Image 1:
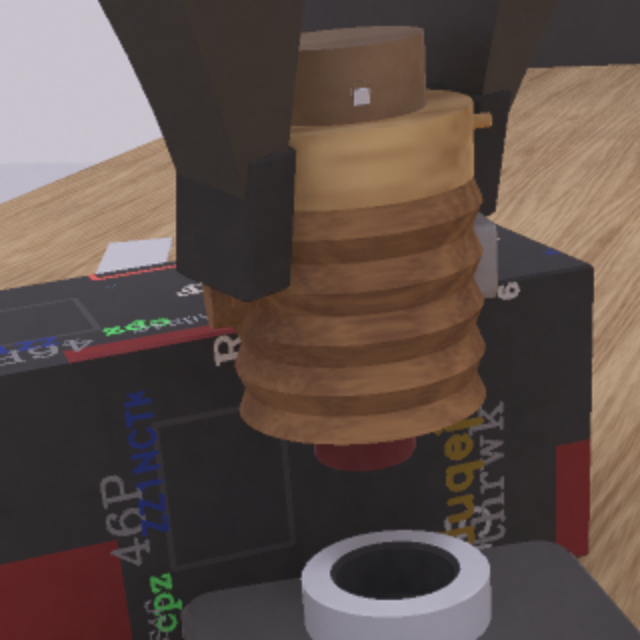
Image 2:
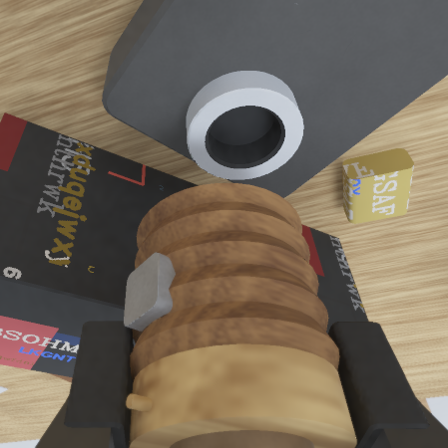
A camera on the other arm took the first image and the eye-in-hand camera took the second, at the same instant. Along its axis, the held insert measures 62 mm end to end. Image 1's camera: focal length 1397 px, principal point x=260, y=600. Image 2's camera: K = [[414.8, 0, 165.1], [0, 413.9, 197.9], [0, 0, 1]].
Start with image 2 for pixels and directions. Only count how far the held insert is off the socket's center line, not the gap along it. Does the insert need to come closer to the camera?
Yes.
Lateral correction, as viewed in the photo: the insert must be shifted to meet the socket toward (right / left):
Right
